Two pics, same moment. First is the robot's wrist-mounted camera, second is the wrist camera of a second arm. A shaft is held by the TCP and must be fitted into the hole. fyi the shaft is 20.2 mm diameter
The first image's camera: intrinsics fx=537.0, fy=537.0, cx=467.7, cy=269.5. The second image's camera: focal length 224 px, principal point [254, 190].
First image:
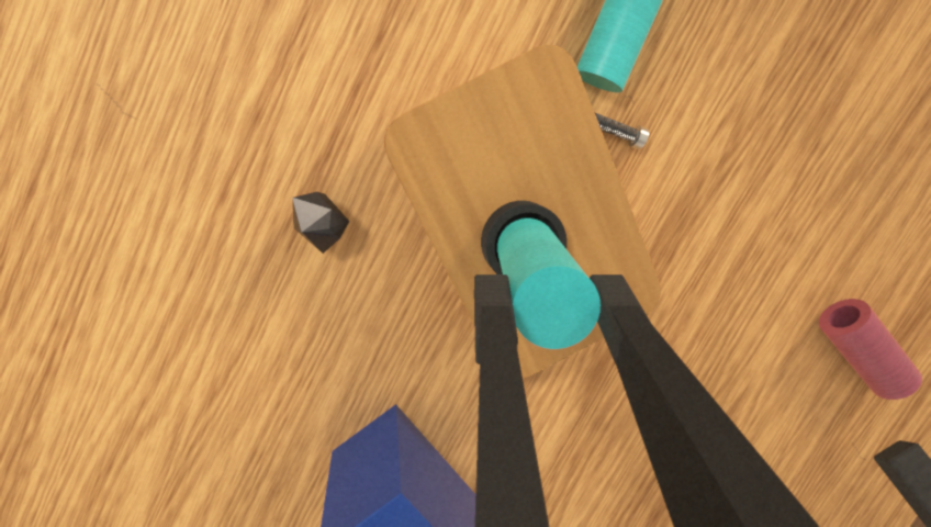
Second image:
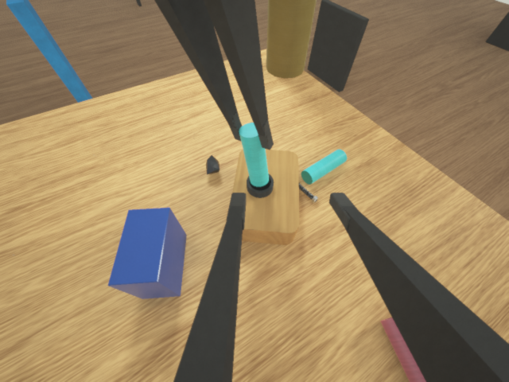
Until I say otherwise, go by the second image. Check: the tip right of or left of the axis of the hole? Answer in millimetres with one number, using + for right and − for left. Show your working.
Tip at [259, 179], hole at [260, 181]
Gap along the axis ≈ 3.2 mm
Pushed straight in, it lands at [259, 181]
Its miss has a component of 0.8 px left
Scale that way ≈ 0.93 px/mm
Offset = 0.8 / 0.93 = 0.9 mm
Answer: -0.9
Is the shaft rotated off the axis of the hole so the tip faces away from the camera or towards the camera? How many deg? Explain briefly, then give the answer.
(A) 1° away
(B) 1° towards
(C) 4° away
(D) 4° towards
If it were straight, the shaft would be seen about 37° from end-on
It's seen about 41° from end-on
Its rear end leans 41 - 37 = 4° away from the camera, so its tip points towards the camera
Answer: D
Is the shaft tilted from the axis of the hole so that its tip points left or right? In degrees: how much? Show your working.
Tip at [259, 179]
50 mm back along its center line: [253, 142]
If it were straight, that would be at [261, 145]
The difference has a component of 8.1 px left
At about 1.13 px/mm, that's 8.1 / 1.13 = 7.2 mm
Its rear end leans asin(7.2 / 50) = 8° that way, so its tip points right
Answer: 8° right
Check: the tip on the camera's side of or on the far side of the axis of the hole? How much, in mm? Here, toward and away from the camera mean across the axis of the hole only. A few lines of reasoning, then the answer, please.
The second image: tip at [259, 179], hole at [260, 181]
The first image: tip at [526, 247], hole at [527, 245]
Let g be the gap along the axis, d the offset away from the second image's camera, and s the offset to the right in the second image
s ≈ -0.8 mm
In the second image it looks 2.3 mm out along the axis: 0.59 g + 0.81 d = 2.3
In the first image it looks 0.3 mm out along the axis: 0.33 g - 0.86 d + 0.38 s = 0.3
Solving: g = 3.2 mm, d = 0.5 mm
Answer: 0.5 mm to the far side
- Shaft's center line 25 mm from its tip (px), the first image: [535, 265]
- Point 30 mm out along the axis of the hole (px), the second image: [261, 163]
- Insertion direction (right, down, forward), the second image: [-0.01, 0.56, 0.83]
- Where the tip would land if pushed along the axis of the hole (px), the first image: [524, 245]
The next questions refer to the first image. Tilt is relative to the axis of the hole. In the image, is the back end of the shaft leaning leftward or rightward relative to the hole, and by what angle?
Leftward, 9°
